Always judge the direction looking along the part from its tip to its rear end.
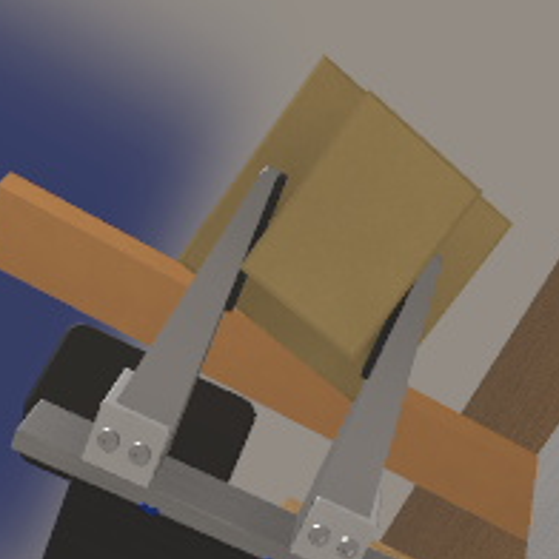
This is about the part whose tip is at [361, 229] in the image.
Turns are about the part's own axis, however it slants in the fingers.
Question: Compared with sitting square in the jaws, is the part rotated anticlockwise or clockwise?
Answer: Clockwise
